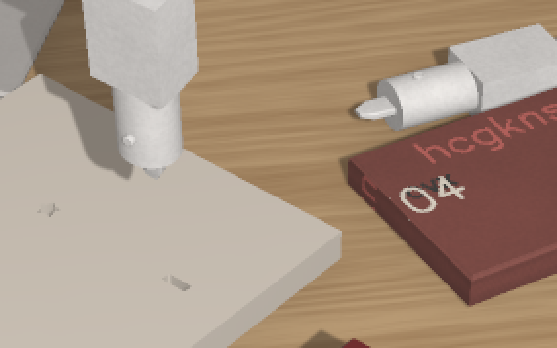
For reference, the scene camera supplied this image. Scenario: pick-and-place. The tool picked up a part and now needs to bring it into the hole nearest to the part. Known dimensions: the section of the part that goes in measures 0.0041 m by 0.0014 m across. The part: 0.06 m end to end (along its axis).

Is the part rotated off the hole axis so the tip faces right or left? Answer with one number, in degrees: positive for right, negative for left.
2
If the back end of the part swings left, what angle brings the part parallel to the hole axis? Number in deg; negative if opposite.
-2
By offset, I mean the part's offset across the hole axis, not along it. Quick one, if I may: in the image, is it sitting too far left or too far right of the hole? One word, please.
left
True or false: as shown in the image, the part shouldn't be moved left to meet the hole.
True
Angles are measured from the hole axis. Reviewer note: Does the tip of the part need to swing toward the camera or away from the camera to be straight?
The tip needs to swing 9° toward the camera.
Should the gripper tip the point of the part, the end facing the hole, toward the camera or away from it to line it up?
Toward the camera
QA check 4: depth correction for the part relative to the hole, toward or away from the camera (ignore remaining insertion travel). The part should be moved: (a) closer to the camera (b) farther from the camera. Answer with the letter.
b
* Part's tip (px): [152, 175]
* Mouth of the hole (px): [176, 282]
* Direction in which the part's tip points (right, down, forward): [0.06, 0.72, 0.69]
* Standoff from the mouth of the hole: 22.1 mm
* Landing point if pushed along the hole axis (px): [155, 298]
